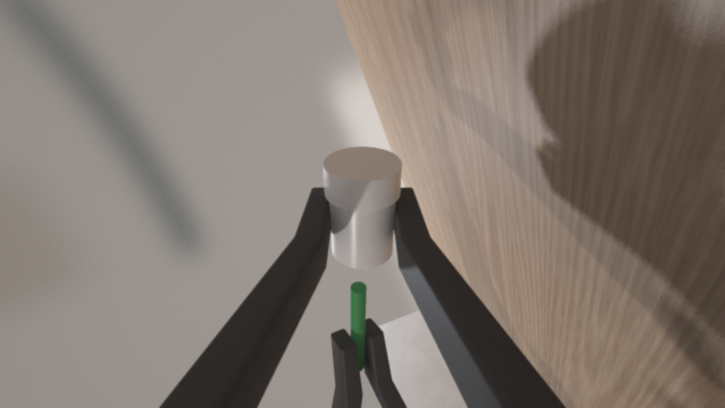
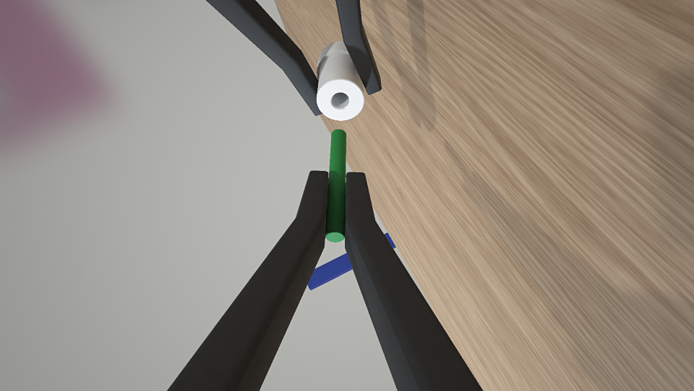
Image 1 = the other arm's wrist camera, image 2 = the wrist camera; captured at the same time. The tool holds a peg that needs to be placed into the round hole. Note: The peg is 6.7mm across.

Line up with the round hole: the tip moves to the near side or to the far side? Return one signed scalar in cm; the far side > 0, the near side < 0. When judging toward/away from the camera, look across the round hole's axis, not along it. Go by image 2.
-0.32

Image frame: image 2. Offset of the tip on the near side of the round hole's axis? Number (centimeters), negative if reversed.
-0.32

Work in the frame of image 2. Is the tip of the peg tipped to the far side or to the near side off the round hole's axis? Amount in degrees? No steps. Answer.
2 degrees to the near side

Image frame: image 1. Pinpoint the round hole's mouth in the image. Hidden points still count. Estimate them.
(362, 249)

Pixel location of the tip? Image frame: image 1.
(358, 286)

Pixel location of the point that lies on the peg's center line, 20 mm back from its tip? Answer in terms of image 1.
(357, 319)

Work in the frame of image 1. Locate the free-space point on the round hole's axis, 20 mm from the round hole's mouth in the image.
(362, 288)

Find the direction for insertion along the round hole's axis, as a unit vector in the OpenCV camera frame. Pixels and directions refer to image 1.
[0.00, -0.85, -0.53]

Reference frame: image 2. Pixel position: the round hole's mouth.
(340, 101)

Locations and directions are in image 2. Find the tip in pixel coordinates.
(338, 134)

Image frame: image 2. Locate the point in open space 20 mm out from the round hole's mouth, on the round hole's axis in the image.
(339, 126)

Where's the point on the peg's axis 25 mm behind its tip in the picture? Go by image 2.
(337, 175)

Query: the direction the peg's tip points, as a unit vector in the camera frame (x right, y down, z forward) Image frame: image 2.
[0.01, -0.75, 0.66]

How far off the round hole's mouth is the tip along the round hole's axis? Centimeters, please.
2.17 cm

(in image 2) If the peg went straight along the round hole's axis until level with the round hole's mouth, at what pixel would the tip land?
(339, 106)

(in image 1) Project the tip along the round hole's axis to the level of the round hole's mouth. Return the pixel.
(358, 244)
